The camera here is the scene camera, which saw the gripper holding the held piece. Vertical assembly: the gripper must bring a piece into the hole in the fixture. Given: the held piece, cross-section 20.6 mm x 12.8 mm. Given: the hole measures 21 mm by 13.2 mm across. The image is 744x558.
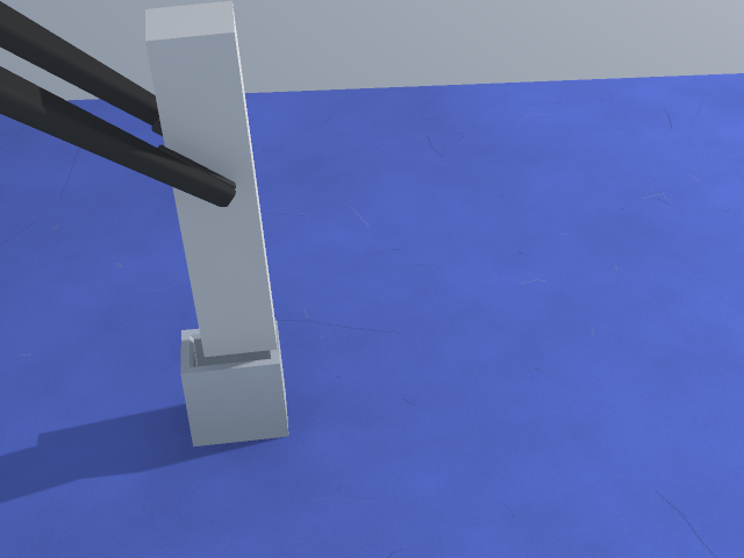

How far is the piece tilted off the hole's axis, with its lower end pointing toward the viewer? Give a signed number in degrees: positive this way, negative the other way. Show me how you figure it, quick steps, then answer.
If it were straight, the piece would be seen about 53° from end-on
It's seen about 43° from end-on
Its back end leans 53 - 43 = 10° toward the viewer, so its lower end points away from the viewer
So: -10
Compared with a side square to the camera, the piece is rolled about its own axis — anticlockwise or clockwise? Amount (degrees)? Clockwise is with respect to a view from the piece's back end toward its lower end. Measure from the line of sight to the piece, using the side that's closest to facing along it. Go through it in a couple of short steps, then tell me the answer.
Across its lower end, its midline runs from (203, 340) to (275, 332)
Square to the camera, that would run from (204, 342) to (275, 330)
So it's rolled about 4° clockwise
So: 4° clockwise
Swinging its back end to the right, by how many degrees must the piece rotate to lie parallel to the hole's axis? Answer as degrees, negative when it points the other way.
+1
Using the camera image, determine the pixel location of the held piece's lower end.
(239, 336)
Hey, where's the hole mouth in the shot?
(229, 346)
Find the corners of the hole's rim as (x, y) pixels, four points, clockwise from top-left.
(193, 336), (265, 328), (267, 357), (193, 364)
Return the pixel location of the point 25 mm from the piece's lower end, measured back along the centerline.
(230, 274)
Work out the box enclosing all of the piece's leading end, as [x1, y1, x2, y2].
[203, 316, 277, 357]
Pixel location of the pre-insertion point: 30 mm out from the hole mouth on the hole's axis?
(217, 261)
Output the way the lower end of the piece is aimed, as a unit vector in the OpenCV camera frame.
[0.05, 0.71, 0.71]
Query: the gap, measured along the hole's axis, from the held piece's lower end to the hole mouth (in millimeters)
3.1
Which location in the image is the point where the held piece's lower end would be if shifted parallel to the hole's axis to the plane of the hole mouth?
(241, 345)
